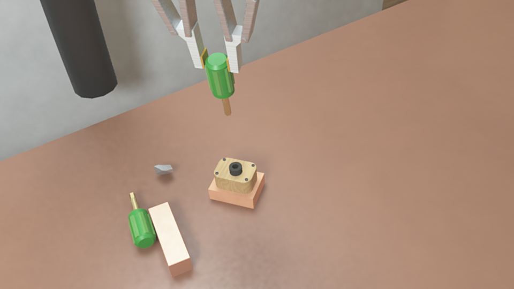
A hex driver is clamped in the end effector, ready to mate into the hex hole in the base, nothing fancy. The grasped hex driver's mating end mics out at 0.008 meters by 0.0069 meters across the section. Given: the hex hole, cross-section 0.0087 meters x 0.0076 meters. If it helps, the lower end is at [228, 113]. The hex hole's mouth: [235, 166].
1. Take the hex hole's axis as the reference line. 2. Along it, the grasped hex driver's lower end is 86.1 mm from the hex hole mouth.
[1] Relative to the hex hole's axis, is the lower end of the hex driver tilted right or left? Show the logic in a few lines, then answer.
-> Lower end at [228, 113]
50 mm back along its center line: [221, 83]
If it were straight, that would be at [223, 77]
The difference has a component of 2.4 px left
At about 0.94 px/mm, that's 2.4 / 0.94 = 2.6 mm
Its tail end leans asin(2.6 / 50) = 3° that way, so its lower end points right
So: Right

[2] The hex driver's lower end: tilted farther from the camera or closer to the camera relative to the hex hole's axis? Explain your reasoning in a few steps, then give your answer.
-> Lower end at [228, 113]
50 mm back along its center line: [221, 83]
If it were straight, that would be at [223, 77]
The difference has a component of 4.8 px closer to the camera
At about 0.54 px/mm, that's 4.8 / 0.54 = 8.9 mm
Its tail end leans asin(8.9 / 50) = 10° that way, so its lower end points farther from the camera
So: Farther

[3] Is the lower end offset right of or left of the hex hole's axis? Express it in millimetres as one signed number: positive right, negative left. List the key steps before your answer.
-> Lower end at [228, 113], hex hole at [235, 166]
Gap along the axis ≈ 86.1 mm
Pushed straight in, it lands at [234, 166]
Its miss has a component of 0.6 px left
Scale that way ≈ 0.79 px/mm
Offset = 0.6 / 0.79 = 0.8 mm
So: -0.8

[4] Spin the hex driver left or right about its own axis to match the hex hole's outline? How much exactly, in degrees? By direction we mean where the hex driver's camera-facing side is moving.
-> Hard to tell from this view: somewhere between 10° left and 42° right. A closer look or another angle would help.
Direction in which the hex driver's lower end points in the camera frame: [0.08, 0.59, 0.80]
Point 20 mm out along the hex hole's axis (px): [233, 155]
